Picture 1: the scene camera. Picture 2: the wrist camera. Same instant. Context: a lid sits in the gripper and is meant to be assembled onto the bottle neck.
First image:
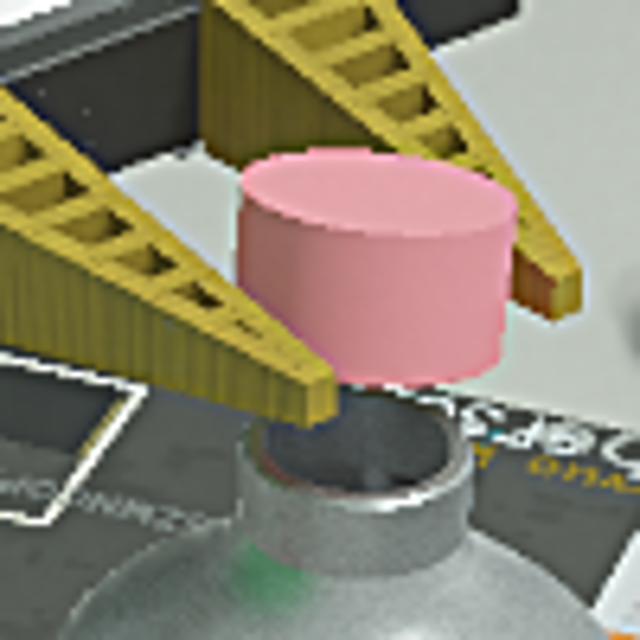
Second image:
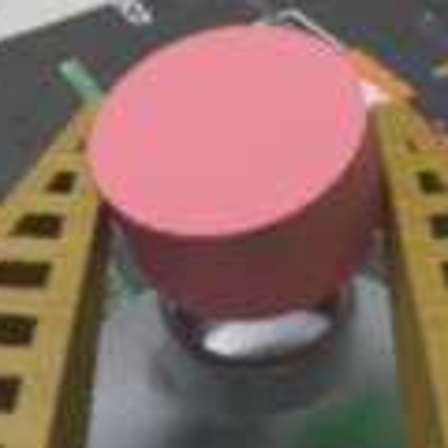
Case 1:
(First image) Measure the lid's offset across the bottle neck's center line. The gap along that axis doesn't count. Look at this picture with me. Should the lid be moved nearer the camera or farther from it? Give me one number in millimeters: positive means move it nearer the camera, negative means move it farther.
-0.9 mm

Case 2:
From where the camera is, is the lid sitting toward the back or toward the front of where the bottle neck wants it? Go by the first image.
front

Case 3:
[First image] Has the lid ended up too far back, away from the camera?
No

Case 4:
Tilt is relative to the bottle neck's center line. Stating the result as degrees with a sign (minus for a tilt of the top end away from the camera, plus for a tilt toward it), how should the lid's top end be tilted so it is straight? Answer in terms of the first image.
+12°

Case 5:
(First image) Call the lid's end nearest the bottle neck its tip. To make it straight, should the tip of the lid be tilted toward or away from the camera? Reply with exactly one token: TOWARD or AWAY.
AWAY

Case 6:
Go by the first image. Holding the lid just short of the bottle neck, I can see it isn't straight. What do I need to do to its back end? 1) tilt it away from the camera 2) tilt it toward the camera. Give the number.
2
